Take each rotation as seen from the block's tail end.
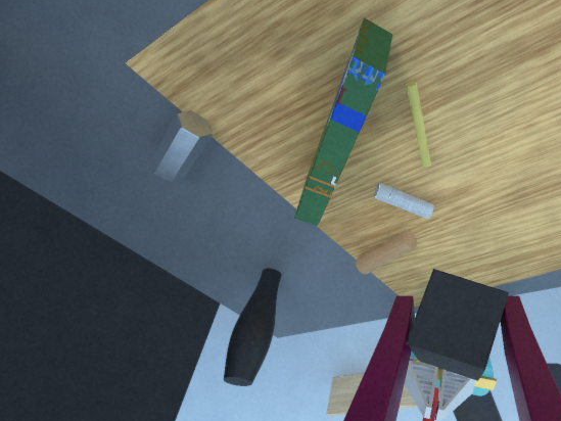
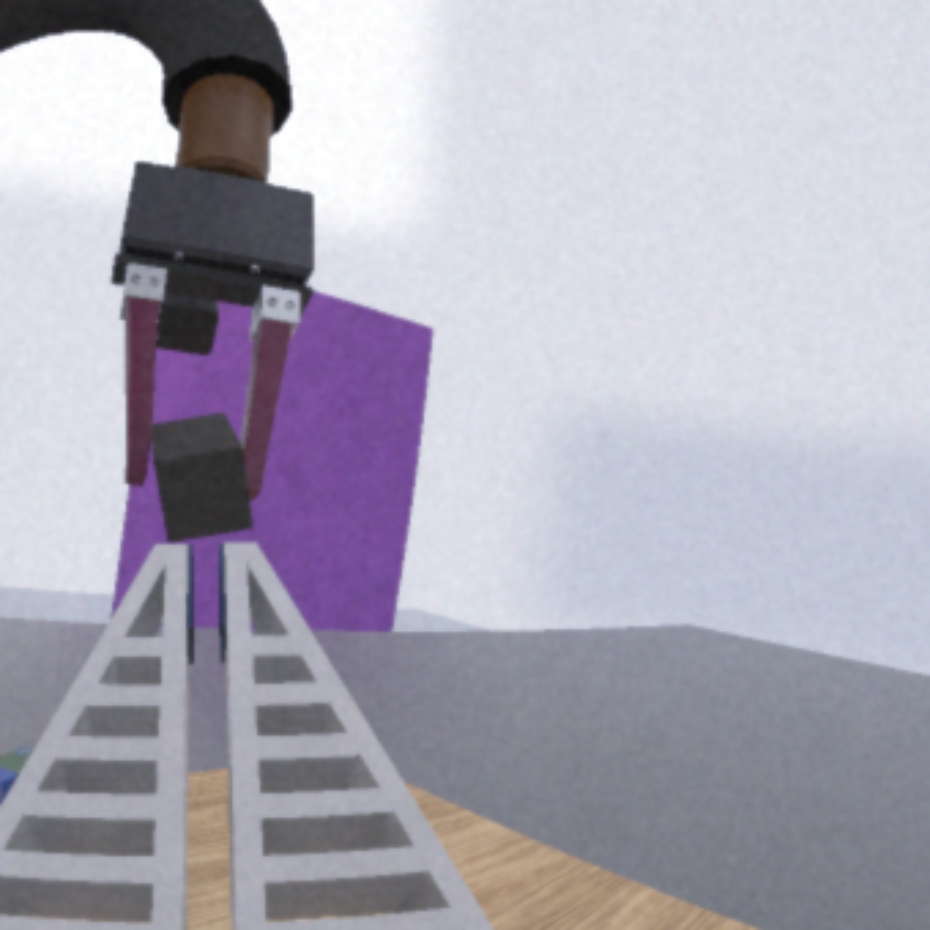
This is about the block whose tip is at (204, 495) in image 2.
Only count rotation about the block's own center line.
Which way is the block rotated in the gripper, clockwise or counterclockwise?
Clockwise
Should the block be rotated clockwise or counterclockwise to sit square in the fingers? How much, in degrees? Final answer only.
Counterclockwise, 18 degrees
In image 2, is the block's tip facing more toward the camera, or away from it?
Toward
